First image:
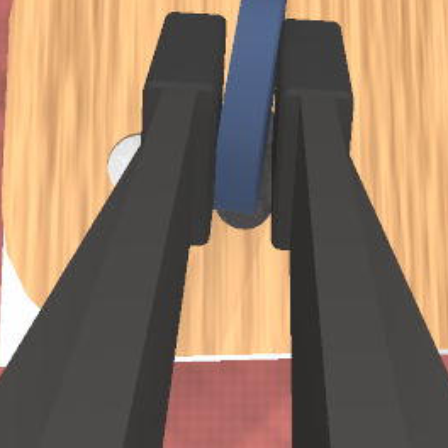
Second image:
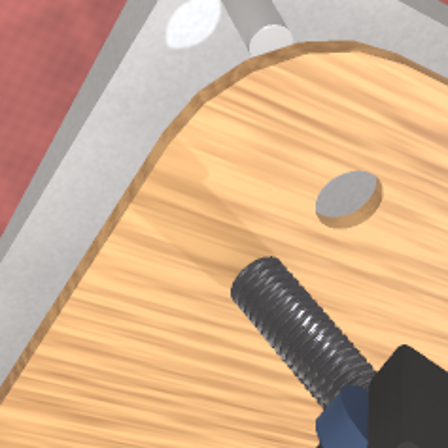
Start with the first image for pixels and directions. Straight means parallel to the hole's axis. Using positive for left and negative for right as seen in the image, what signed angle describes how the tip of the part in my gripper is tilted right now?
-4°
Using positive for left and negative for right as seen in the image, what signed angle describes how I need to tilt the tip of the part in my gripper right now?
4°
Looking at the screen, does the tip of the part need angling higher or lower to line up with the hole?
Higher
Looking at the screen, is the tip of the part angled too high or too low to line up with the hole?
Too low
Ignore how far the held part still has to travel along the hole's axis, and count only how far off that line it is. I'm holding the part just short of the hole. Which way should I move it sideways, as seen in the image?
Left.
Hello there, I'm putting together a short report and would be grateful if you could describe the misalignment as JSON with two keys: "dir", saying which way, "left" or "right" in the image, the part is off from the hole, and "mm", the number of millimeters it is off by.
{"dir": "right", "mm": 14}
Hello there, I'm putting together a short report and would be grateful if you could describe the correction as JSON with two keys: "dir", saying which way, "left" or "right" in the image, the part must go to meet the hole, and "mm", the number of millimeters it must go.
{"dir": "left", "mm": 14}
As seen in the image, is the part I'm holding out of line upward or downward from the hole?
downward
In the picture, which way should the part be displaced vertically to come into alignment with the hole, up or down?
Up
